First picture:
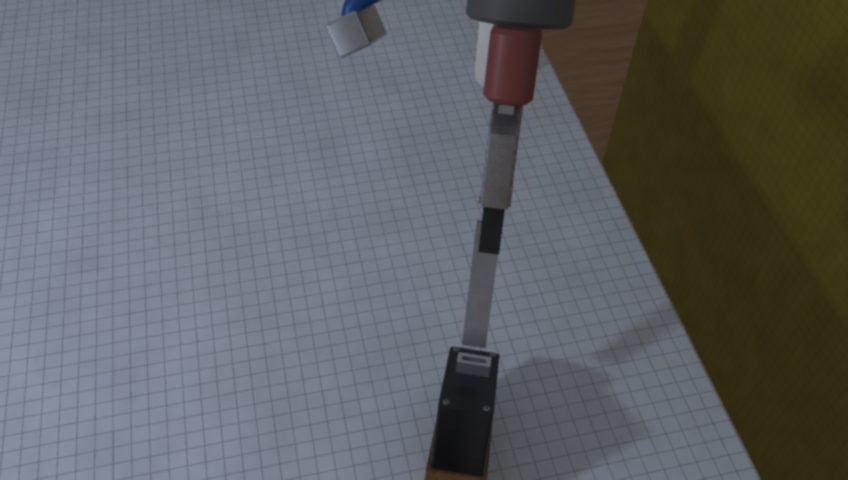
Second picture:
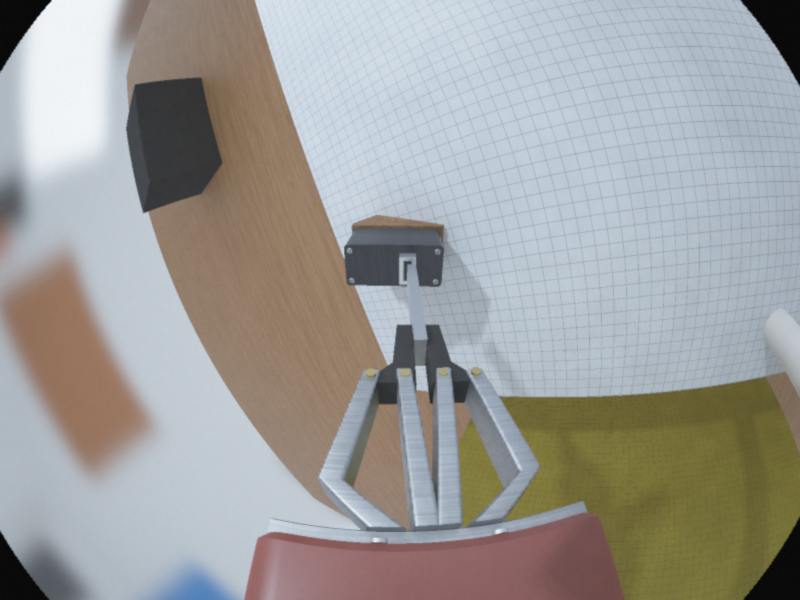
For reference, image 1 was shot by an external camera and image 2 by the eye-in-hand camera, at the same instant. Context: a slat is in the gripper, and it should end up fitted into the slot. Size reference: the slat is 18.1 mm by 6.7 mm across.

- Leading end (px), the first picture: [473, 344]
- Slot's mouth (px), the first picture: [474, 358]
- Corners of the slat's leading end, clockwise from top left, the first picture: [462, 341], [486, 344], [485, 348], [461, 345]
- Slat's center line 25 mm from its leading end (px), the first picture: [477, 315]
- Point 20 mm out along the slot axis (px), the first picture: [477, 336]
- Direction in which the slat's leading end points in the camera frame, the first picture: [-0.09, 0.93, 0.35]
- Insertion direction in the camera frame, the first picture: [-0.10, 0.92, 0.38]
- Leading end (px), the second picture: [411, 274]
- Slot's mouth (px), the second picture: [407, 271]
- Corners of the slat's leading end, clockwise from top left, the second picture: [407, 264], [415, 264], [415, 284], [407, 284]
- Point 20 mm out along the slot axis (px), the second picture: [407, 281]
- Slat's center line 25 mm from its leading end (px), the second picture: [412, 288]
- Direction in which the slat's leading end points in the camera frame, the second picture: [0.00, -0.49, 0.87]
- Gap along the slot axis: 10.4 mm
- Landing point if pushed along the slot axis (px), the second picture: [411, 269]
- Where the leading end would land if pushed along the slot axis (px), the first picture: [472, 356]

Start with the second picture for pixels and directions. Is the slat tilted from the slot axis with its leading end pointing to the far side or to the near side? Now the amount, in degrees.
1° to the far side

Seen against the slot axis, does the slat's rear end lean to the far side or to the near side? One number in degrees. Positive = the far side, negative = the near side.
-1

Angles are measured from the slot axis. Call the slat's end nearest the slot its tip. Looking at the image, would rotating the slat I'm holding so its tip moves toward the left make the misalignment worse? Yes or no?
Yes

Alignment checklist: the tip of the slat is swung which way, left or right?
left
